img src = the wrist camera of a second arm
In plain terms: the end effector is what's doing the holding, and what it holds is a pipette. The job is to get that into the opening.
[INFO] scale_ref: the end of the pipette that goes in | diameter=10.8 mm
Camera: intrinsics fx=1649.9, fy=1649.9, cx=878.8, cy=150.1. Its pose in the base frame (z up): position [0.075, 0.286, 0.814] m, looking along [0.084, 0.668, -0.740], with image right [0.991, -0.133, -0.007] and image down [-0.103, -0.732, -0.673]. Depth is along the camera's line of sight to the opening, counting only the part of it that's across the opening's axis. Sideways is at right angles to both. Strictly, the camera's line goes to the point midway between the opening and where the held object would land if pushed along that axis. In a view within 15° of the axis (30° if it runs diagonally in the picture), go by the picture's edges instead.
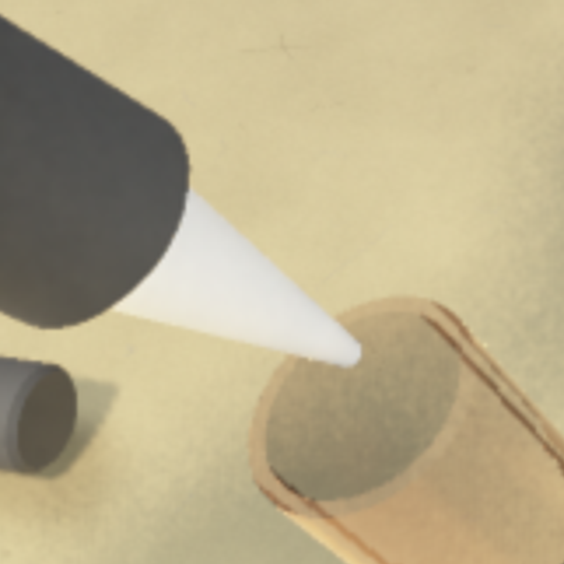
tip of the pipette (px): (349, 353)
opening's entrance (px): (361, 402)
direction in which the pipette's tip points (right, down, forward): [0.35, 0.43, 0.83]
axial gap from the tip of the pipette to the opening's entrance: 5.2 mm
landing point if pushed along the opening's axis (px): (383, 386)

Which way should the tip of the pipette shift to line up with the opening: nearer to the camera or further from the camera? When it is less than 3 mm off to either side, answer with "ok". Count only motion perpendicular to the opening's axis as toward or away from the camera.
ok

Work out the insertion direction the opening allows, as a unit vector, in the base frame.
[0.27, 0.03, -0.96]

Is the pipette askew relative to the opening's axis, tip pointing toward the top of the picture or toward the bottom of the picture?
up

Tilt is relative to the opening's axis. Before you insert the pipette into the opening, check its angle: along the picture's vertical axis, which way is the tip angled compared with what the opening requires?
Up

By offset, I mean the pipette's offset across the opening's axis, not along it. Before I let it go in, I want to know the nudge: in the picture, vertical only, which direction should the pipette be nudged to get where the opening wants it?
Down

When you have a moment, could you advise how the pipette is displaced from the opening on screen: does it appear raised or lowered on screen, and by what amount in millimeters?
Raised, 2.0 mm

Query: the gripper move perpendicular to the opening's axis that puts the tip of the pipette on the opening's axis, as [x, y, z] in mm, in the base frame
[-1.8, -0.9, -0.5]

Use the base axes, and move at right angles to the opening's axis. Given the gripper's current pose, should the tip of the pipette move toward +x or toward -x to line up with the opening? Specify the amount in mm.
-x, 1.8 mm
